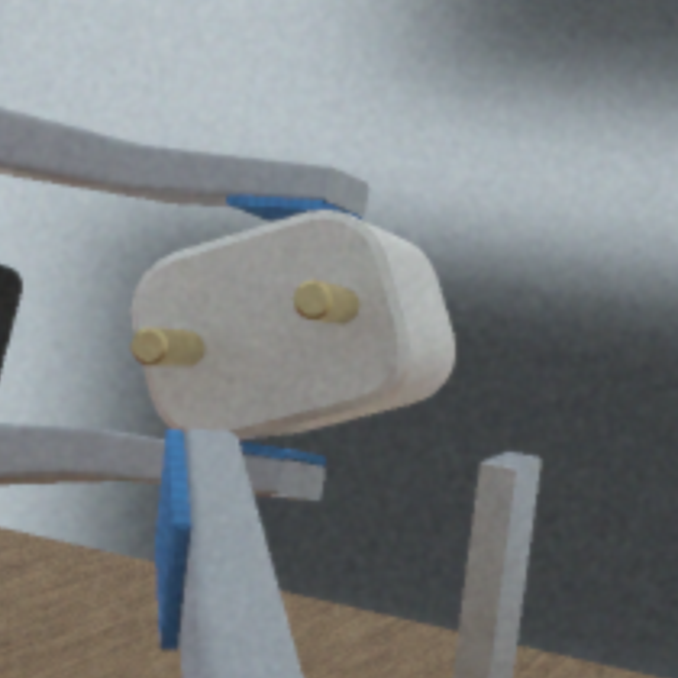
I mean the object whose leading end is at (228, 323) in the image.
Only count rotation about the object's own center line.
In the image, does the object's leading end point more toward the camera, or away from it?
Toward

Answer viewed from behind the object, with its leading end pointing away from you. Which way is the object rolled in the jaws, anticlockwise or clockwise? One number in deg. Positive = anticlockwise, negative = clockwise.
-24

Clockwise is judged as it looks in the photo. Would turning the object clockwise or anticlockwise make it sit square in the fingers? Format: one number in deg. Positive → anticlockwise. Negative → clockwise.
-24
